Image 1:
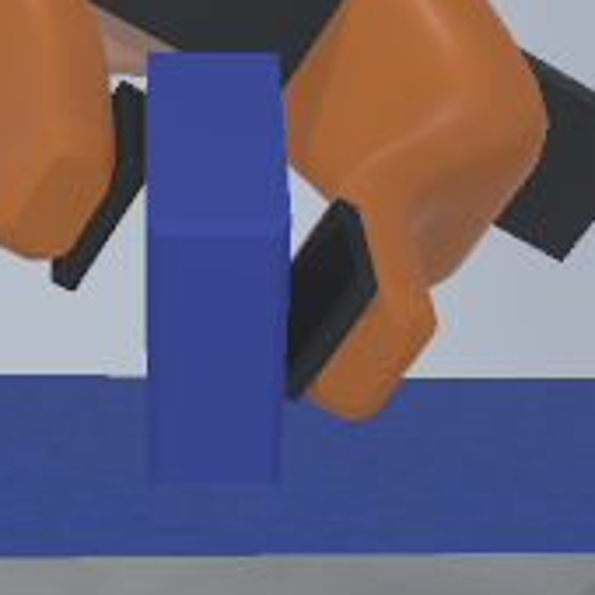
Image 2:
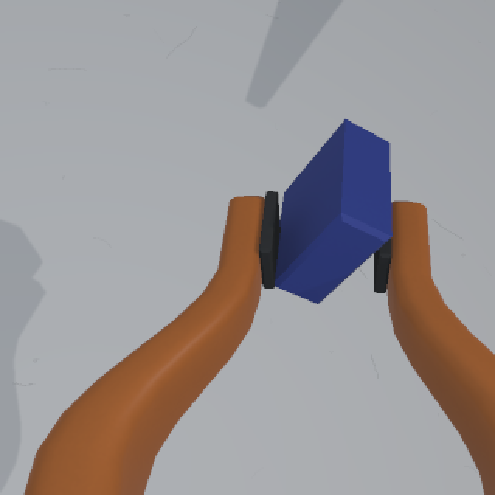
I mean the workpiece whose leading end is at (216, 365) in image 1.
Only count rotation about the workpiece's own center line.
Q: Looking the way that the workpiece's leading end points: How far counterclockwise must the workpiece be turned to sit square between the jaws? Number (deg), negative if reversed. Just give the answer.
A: 31
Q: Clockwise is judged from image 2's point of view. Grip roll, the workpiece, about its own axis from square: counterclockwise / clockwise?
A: Clockwise
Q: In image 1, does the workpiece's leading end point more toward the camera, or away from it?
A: Toward
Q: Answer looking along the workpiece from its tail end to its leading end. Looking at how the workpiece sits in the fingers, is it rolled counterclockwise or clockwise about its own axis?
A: Clockwise
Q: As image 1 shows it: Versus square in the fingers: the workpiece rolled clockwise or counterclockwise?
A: Counterclockwise
